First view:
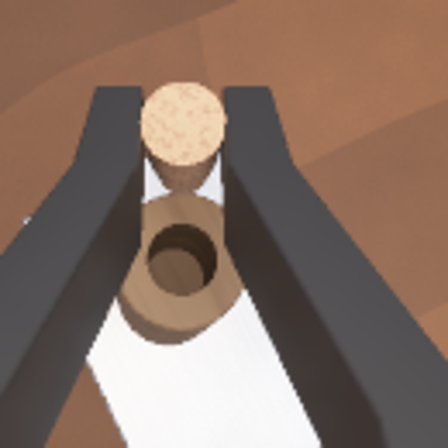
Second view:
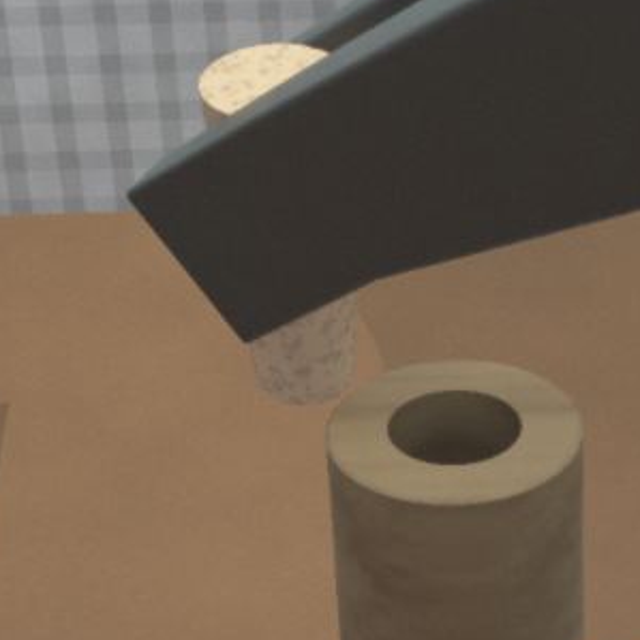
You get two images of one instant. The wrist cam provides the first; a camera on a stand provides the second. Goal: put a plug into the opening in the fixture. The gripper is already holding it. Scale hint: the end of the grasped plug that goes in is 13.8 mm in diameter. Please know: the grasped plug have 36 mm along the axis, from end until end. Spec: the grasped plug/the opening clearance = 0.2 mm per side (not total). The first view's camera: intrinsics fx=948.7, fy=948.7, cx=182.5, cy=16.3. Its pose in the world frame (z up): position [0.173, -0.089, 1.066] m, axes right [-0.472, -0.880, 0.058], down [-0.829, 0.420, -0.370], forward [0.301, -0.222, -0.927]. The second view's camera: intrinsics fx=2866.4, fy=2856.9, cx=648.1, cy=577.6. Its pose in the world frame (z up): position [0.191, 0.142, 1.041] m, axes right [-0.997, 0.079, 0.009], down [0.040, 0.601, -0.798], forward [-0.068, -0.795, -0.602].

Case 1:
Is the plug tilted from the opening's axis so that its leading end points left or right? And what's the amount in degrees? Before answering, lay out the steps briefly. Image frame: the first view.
Leading end at (183, 169)
30 mm back along its center line: (183, 132)
If it were straight, that would be at (192, 132)
The difference has a component of 9.7 px left
At about 5.62 px/mm, that's 9.7 / 5.62 = 1.7 mm
Its back end leans asin(1.7 / 30) = 3° that way, so its leading end points right
Final answer: 3° right
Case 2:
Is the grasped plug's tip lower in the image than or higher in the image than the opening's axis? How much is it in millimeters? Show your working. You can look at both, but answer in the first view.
Leading end at (183, 169), opening at (182, 259)
Gap along the axis ≈ 1.5 mm
Pushed straight in, it lands at (182, 171)
Its miss has a component of 87.7 px up in the image
Scale that way ≈ 4.91 px/mm
Offset = 87.7 / 4.91 = 17.9 mm
Final answer: 17.9 mm higher
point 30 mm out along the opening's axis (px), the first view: (192, 236)
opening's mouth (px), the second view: (454, 427)
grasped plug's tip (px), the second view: (306, 376)
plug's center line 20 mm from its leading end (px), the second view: (288, 220)
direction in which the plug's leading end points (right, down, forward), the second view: [0.01, 0.77, 0.64]
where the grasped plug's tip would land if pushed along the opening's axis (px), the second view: (307, 388)
